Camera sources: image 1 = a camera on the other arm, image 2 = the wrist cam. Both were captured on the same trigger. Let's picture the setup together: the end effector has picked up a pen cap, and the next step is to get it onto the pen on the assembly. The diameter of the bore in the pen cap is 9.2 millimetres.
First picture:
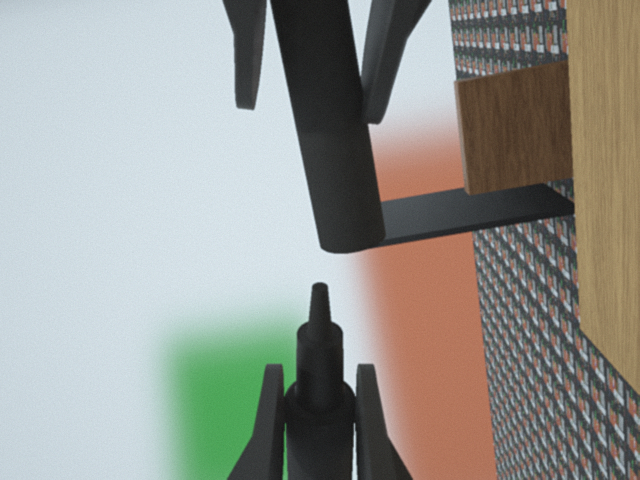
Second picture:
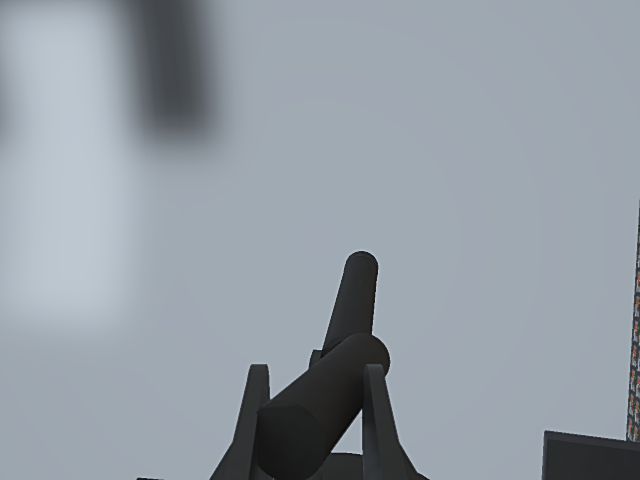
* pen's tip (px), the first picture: (320, 286)
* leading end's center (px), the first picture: (353, 241)
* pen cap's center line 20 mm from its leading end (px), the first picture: (331, 123)
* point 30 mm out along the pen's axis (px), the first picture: (320, 93)
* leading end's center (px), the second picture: (363, 359)
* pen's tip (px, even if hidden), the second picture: (337, 401)
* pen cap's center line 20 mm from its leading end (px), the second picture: (338, 386)
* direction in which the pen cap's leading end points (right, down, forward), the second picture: [0.30, -0.05, 0.95]
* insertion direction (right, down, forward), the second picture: [0.12, -0.24, 0.96]
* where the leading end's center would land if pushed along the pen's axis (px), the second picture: (364, 356)
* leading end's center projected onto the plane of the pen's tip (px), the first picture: (352, 248)
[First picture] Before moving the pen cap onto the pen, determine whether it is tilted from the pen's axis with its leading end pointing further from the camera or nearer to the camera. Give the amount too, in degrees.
10° nearer
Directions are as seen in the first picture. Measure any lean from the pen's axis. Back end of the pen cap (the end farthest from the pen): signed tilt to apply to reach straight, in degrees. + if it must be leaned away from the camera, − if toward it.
-10°
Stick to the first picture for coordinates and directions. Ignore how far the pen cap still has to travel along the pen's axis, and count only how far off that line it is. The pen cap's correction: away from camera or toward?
Toward the camera.
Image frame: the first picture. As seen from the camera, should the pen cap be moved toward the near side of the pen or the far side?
near
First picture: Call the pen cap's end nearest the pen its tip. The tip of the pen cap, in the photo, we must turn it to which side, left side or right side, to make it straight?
left
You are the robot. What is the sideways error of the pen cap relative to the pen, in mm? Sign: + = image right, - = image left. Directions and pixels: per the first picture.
+5.2 mm
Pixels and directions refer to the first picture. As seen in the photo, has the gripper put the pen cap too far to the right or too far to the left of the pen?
It has put it too far to the right.
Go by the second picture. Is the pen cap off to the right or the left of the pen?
It's off to the right.
